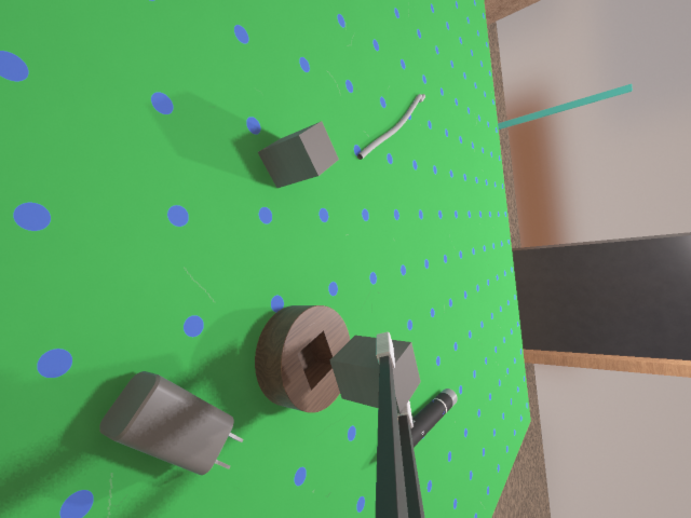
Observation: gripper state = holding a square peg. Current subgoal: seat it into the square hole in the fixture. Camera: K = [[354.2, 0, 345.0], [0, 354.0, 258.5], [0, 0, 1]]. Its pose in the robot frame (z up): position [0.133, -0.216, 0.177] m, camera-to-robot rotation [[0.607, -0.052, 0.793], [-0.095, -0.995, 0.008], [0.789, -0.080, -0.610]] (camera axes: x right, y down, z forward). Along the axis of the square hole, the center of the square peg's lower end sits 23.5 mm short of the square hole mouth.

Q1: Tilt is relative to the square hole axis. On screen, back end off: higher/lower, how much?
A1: Lower, 3°

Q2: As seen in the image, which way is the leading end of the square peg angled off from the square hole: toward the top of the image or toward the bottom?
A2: top

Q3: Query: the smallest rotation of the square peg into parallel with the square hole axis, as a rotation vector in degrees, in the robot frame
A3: [-3, 0, 0]

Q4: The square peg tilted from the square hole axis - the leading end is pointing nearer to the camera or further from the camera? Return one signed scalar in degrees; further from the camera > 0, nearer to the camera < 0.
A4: -1

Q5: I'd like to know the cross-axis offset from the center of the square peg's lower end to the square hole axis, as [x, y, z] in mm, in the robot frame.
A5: [-0.7, 1.7, 0.0]

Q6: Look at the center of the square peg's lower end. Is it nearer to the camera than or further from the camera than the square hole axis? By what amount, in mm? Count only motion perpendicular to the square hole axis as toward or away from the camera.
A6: 1 mm further

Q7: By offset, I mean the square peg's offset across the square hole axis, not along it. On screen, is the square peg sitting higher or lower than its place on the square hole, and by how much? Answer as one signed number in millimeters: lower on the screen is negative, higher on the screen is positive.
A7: -1 mm

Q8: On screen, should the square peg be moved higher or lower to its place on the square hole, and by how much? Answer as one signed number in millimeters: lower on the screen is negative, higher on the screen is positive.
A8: +1 mm

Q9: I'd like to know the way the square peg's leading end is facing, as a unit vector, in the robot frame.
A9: [0.00, 0.05, -1.00]

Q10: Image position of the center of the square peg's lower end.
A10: (348, 366)

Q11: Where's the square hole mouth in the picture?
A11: (317, 359)

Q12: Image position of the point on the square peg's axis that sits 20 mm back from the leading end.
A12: (377, 371)

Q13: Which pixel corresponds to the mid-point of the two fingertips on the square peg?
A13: (393, 368)

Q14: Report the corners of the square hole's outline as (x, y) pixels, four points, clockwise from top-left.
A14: (297, 353), (323, 330), (335, 364), (311, 390)

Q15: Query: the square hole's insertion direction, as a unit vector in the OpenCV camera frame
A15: [-0.79, 0.08, 0.61]

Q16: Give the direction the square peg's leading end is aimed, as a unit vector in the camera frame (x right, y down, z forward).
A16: [-0.79, 0.03, 0.61]

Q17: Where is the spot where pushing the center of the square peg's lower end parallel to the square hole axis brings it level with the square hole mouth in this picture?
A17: (318, 362)
